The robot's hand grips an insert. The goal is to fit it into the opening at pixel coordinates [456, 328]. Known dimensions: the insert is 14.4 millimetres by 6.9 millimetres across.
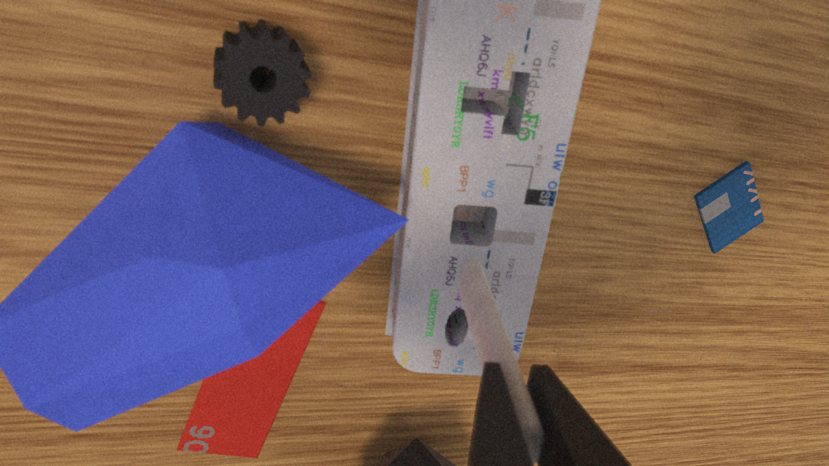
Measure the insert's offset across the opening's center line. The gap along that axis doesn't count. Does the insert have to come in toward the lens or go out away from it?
out
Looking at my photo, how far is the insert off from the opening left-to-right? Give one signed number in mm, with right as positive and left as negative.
+7.2 mm
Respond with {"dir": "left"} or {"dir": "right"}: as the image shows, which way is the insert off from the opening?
{"dir": "right"}
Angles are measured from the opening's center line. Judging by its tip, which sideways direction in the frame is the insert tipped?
Left
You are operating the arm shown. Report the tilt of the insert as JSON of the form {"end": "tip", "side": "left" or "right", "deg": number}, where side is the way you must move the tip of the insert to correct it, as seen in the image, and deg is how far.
{"end": "tip", "side": "right", "deg": 2}
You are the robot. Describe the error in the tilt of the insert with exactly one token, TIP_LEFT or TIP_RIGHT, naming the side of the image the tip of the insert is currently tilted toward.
TIP_LEFT
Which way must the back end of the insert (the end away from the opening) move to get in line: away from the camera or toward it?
Toward it
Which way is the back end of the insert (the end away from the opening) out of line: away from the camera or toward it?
Away from the camera
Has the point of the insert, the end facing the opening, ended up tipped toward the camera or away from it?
Toward the camera
